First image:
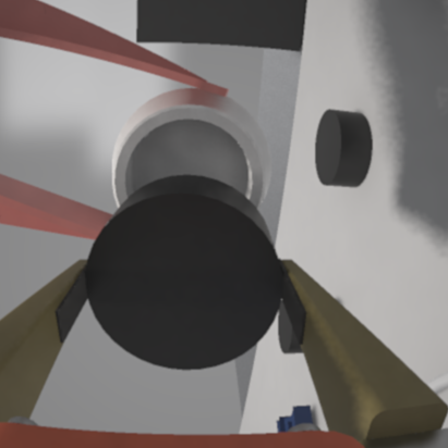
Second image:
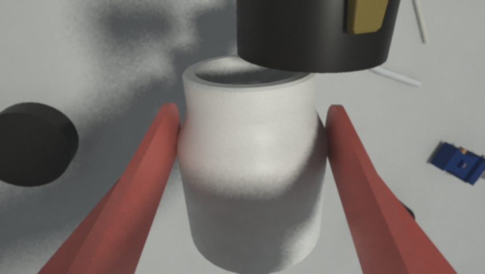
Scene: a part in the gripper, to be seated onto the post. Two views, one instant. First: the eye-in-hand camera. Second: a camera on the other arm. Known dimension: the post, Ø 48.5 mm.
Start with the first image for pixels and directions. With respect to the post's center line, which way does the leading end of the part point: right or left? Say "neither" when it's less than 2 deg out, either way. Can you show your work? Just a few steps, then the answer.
Leading end at [188, 257]
20 mm back along its center line: [183, 286]
If it were straight, that would be at [185, 284]
The difference has a component of 1.5 px left
At about 3.61 px/mm, that's 1.5 / 3.61 = 0.4 mm
Its tail end leans asin(0.4 / 20) = 1° that way, so its leading end points right
=> neither

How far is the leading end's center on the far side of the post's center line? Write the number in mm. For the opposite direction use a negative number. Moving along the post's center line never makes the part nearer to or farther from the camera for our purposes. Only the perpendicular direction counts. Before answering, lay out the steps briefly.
The first image: leading end at [188, 257], post at [188, 182]
The second image: leading end at [308, 52], post at [248, 67]
Let g be the gap along the axis, d the offset away from the first image's camera, and s the offset to the right in the first image
s ≈ 3.4 mm
In the first image it looks 23.5 mm out along the axis: 0.19 g + 0.98 d - 0.07 s = 23.5
In the second image it looks 4.6 mm out along the axis: 0.97 g + 0.03 d + 0.25 s = 4.6
Solving: g = 3.1 mm, d = 23.6 mm
=> 23.6

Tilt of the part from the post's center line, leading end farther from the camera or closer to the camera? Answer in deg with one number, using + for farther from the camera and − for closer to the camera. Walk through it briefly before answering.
If it were straight, the part would be seen about 21° from end-on
It's seen about 23° from end-on
Its tail end leans 23 - 21 = 2° farther from the camera, so its leading end points closer to the camera
=> -2
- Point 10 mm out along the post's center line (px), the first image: [186, 189]
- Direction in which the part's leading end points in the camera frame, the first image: [0.04, -0.39, 0.92]
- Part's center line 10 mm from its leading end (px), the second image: [311, 24]
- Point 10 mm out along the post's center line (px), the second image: [247, 39]
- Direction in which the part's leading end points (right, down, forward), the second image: [0.01, 0.88, 0.48]
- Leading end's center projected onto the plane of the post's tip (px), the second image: [308, 60]
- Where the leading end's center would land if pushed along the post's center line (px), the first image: [188, 254]

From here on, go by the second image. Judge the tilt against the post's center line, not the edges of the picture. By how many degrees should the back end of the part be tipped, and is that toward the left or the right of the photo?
2°, toward the left.

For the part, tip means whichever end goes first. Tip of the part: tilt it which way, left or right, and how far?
2° to the right
